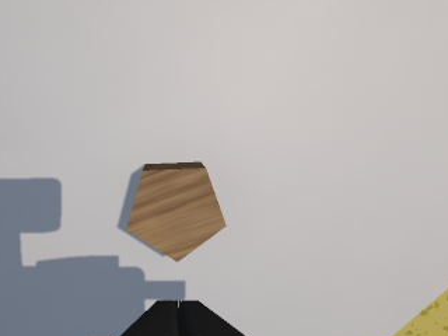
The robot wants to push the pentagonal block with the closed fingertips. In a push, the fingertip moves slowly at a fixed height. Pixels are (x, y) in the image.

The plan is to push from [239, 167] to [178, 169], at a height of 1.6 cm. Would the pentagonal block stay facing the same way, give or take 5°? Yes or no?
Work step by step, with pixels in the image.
In the image, it goes mostly left.
The center of mass is at [174, 205].
The push's line passes above the center of mass.
Pushing left, above the center of mass, turns it counterclockwise.
Answer: No
